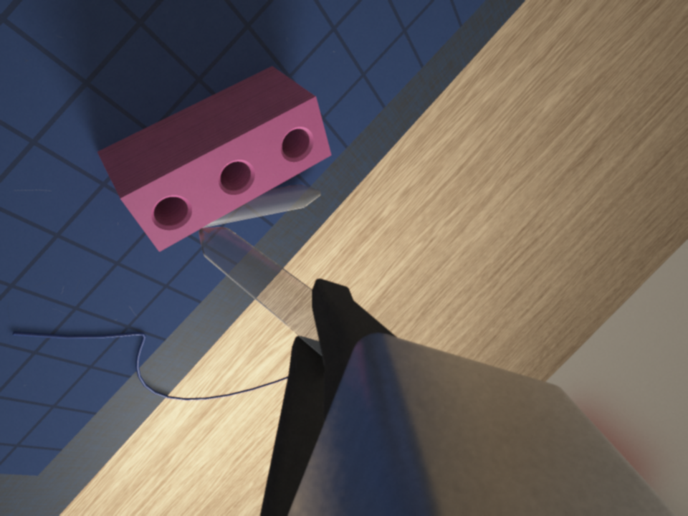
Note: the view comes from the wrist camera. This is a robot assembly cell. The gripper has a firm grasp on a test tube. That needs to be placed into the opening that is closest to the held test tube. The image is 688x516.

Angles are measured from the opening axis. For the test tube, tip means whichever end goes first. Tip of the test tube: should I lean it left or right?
Right.

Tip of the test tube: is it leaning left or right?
Left.

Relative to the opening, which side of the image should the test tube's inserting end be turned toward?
Right

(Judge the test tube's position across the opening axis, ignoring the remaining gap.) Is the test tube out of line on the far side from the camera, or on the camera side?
On the camera side, 3.0 mm.

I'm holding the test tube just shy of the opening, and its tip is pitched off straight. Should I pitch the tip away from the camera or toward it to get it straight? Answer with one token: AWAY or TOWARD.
TOWARD

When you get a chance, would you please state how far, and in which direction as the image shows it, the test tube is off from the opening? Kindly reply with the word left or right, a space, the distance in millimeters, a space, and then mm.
right 7.9 mm

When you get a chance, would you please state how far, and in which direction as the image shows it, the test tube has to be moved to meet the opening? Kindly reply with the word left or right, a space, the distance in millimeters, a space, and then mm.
left 7.9 mm

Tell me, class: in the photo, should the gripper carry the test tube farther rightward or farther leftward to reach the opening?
It should carry it farther leftward.
